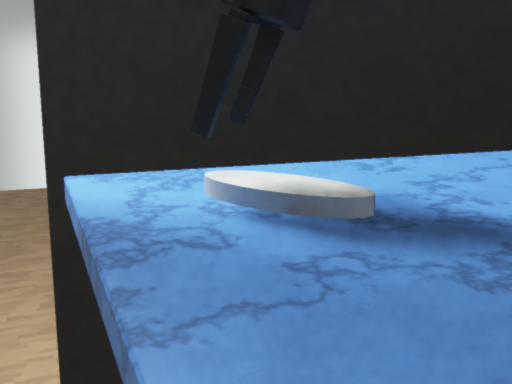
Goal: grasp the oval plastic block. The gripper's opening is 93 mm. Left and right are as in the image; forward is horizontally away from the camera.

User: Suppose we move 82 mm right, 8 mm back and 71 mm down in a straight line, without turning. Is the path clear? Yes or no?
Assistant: No
